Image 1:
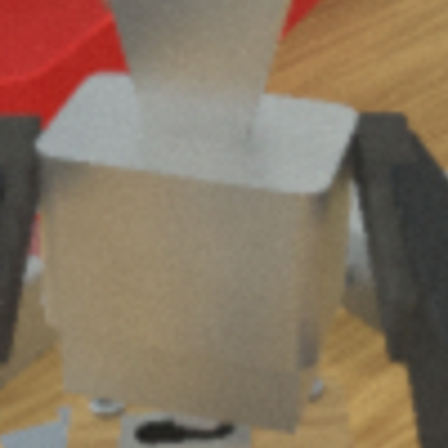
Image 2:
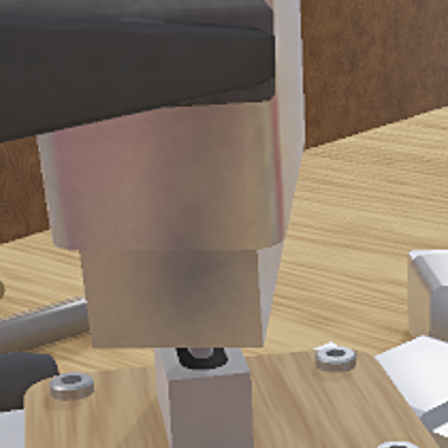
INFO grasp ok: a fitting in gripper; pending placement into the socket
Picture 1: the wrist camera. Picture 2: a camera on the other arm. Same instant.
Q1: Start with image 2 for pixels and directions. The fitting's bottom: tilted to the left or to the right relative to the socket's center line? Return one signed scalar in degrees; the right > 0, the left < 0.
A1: 2
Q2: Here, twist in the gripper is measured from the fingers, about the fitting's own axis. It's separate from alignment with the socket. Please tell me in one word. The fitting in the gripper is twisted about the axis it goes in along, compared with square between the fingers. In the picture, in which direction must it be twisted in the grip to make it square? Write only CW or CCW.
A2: CCW
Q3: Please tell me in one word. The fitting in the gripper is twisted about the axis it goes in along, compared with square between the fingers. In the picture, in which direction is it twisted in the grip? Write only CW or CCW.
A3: CW
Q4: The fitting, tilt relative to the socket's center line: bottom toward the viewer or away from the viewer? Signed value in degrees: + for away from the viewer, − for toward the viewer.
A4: 7
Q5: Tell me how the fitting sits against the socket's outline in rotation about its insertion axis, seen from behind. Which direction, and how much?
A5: Clockwise, 16 degrees
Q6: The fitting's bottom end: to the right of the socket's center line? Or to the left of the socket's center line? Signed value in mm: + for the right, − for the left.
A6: 1
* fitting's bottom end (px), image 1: (195,423)
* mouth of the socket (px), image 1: (184,430)
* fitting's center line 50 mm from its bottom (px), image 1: (200,62)
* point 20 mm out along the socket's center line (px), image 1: (167,296)
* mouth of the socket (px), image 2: (199,347)
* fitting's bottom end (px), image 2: (204,346)
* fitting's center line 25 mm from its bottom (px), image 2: (185,125)
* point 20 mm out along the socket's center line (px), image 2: (189,169)
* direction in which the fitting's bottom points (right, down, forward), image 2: [0.02, 0.89, 0.46]
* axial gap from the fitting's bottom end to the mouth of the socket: 1 mm
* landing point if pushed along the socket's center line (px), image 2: (204,352)
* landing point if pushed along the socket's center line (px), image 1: (196,427)
